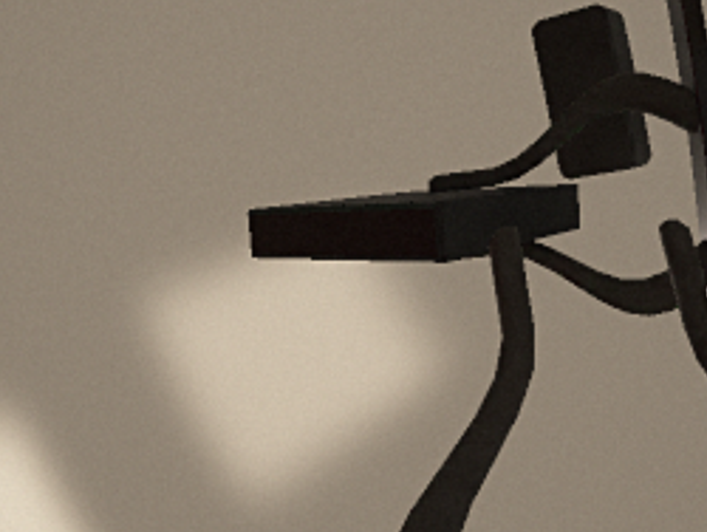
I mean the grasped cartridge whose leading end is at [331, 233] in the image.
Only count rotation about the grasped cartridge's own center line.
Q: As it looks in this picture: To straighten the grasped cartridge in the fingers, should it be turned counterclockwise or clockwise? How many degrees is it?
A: 4° counterclockwise
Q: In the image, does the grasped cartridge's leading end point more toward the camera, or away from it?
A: Toward
